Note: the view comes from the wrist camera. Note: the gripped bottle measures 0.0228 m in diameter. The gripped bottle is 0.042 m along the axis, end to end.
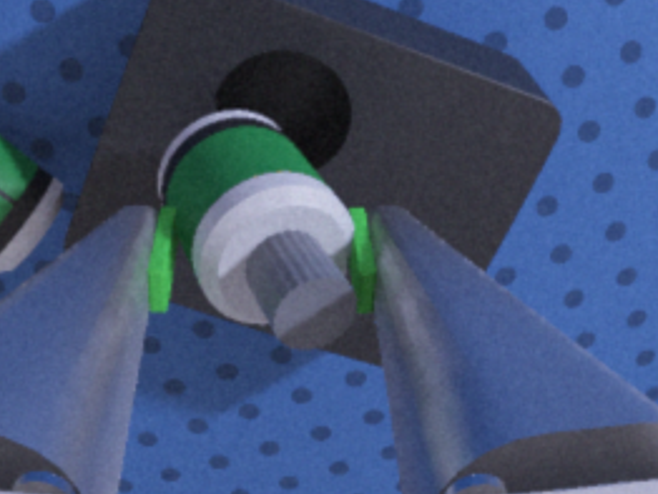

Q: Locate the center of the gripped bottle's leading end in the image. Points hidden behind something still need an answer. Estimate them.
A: (223, 169)
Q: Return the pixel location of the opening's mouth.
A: (281, 116)
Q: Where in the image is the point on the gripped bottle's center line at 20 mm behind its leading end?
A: (262, 230)
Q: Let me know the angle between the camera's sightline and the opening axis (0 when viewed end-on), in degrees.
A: 22.6
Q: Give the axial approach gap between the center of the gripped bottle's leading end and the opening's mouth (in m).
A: 0.010
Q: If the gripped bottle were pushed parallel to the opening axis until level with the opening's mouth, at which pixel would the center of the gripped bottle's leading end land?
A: (225, 145)
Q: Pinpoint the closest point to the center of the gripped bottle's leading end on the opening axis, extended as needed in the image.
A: (282, 139)
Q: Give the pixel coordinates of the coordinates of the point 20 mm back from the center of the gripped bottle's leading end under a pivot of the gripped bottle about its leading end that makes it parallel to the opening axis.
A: (217, 229)
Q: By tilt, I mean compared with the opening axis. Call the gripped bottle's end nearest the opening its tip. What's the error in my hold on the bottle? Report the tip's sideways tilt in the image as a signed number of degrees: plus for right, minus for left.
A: -18.6°
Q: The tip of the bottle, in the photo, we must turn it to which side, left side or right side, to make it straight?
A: right
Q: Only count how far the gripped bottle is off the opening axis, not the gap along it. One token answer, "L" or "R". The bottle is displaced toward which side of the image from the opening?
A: L
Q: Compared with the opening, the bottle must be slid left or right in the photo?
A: Right
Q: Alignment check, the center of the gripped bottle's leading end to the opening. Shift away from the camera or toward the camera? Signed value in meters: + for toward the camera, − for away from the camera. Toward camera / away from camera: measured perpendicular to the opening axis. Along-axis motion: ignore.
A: 0.006
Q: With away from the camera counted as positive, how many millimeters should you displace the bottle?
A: -6 mm
